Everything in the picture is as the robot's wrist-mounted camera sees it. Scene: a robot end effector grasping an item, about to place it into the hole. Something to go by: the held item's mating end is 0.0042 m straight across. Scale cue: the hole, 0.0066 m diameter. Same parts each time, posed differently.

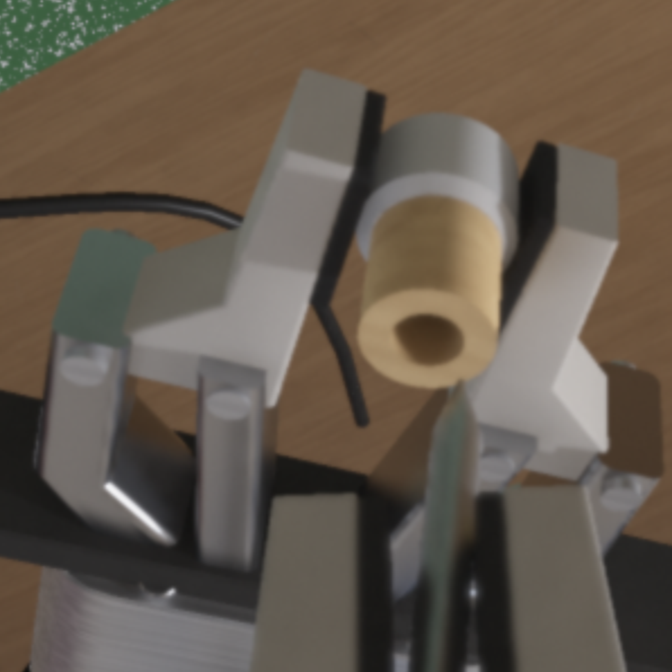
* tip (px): (461, 381)
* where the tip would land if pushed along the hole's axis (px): (464, 342)

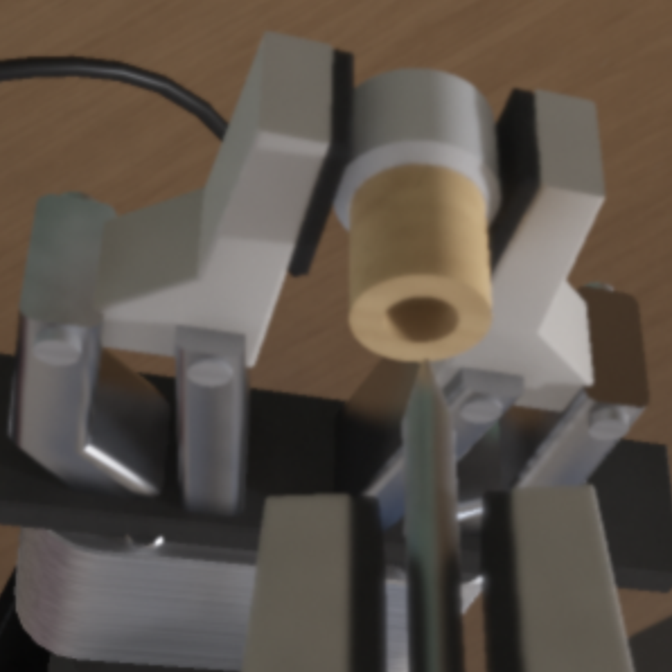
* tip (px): (425, 360)
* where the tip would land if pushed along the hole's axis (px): (424, 320)

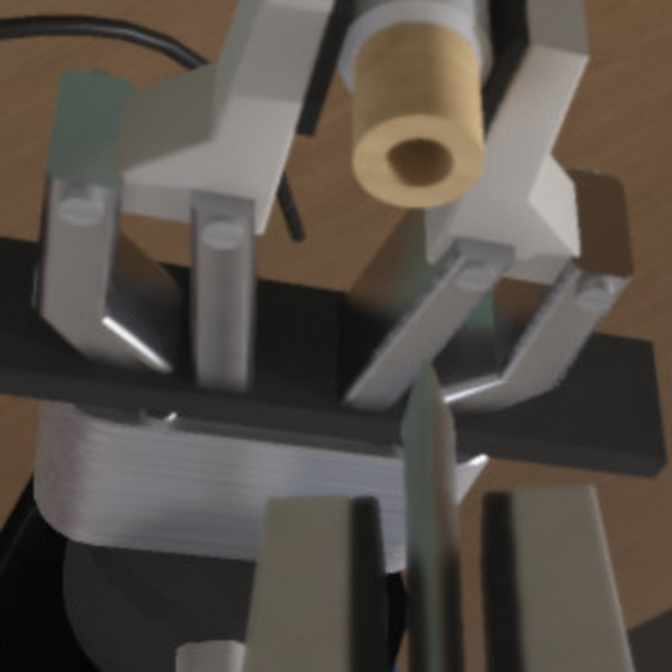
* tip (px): (425, 360)
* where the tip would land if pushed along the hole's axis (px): (418, 163)

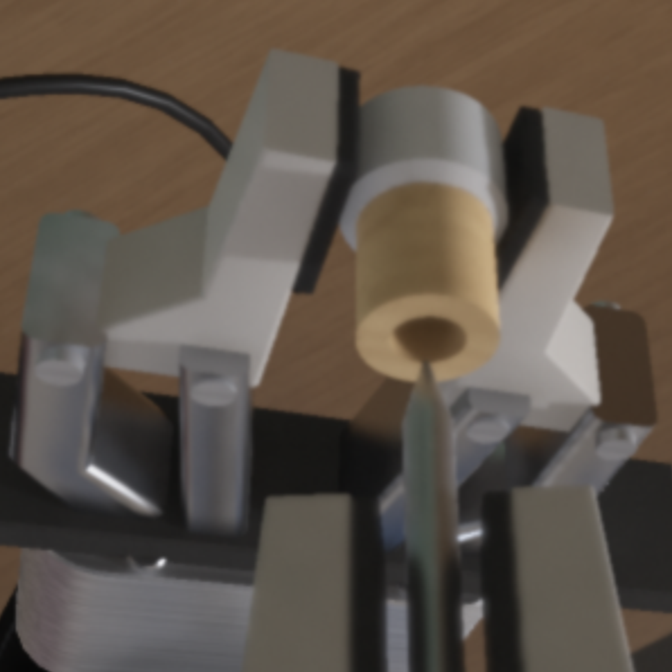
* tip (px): (425, 362)
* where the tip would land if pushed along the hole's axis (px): (425, 344)

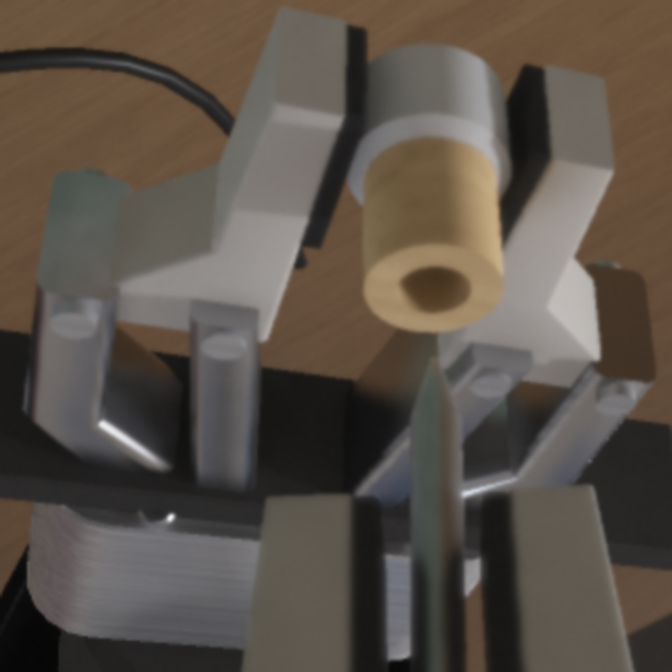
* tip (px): (434, 358)
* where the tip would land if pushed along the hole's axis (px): (432, 288)

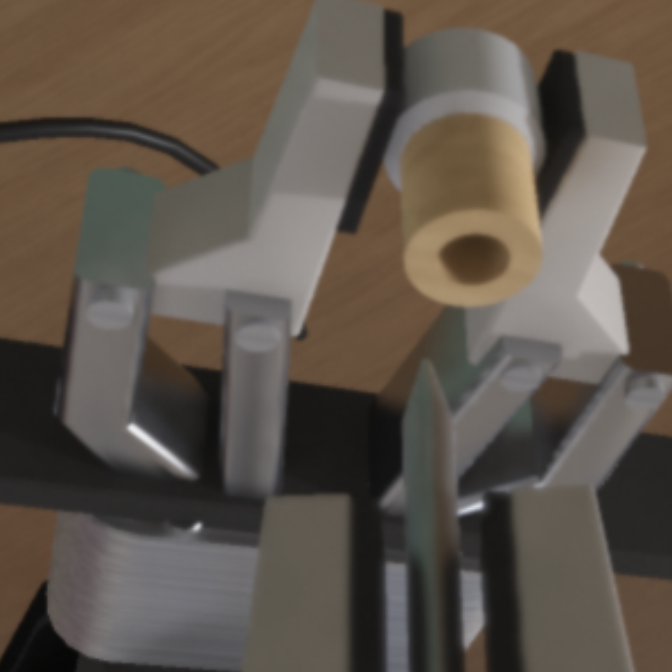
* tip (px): (425, 360)
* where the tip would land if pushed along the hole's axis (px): (421, 270)

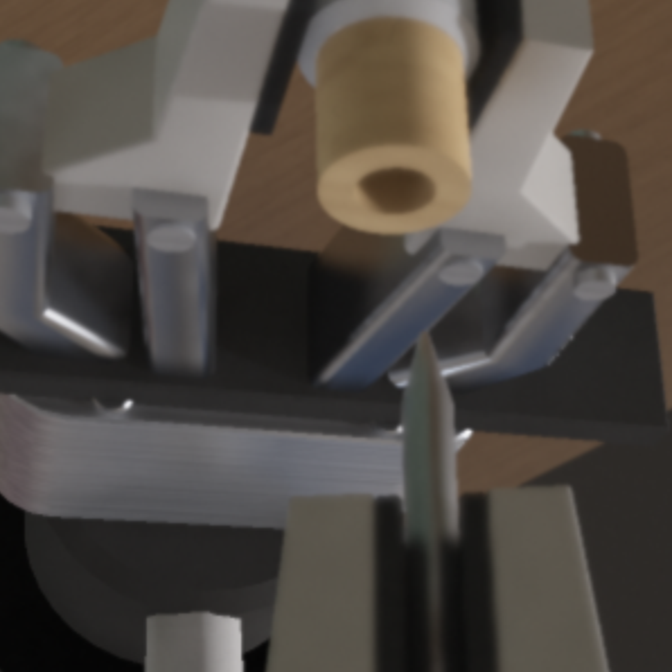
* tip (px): (424, 333)
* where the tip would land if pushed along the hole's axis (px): (419, 239)

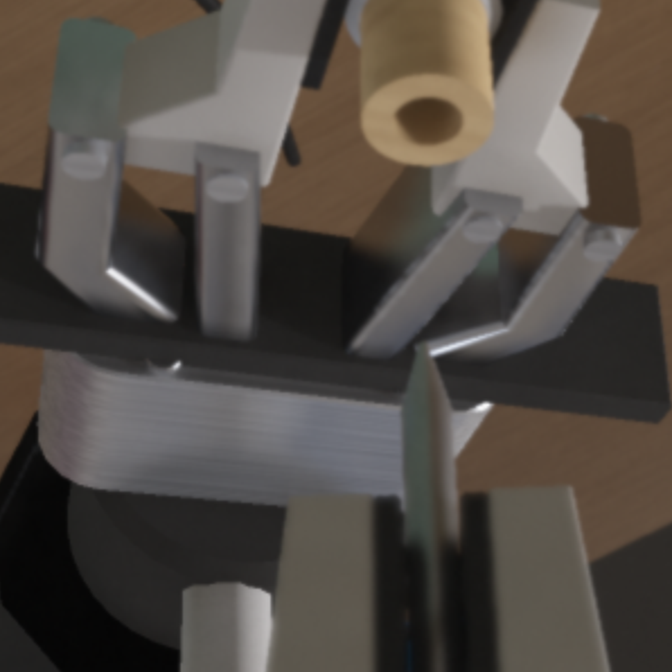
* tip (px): (423, 343)
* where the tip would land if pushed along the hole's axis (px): (414, 117)
